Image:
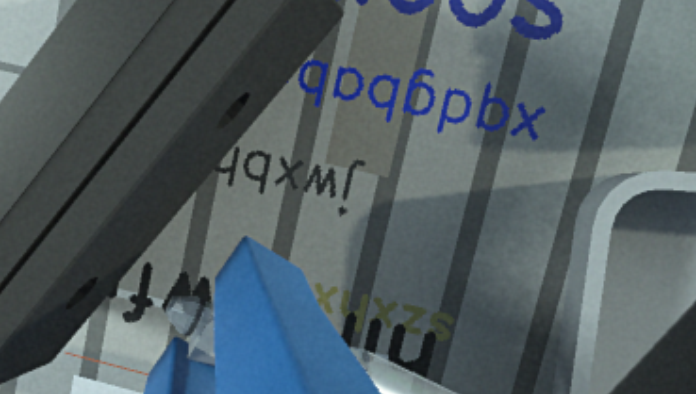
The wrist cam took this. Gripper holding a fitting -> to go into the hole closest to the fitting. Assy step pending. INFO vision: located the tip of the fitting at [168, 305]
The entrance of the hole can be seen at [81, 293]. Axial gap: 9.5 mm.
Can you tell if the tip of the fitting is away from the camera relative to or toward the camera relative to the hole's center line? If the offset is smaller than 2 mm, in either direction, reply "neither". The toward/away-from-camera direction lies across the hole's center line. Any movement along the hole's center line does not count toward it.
neither

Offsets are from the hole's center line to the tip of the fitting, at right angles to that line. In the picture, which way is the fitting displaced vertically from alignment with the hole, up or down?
Up

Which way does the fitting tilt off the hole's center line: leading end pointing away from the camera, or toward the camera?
Toward

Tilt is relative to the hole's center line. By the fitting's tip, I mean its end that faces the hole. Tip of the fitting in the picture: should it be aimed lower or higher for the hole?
higher

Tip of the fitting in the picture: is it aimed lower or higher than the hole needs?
lower
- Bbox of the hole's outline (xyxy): [65, 276, 97, 309]
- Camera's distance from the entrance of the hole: 13.0 cm
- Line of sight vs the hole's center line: 78°
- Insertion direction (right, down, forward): [-0.73, -0.68, 0.02]
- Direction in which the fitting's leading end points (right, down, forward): [-0.88, -0.41, -0.26]
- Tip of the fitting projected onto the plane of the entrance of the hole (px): [117, 257]
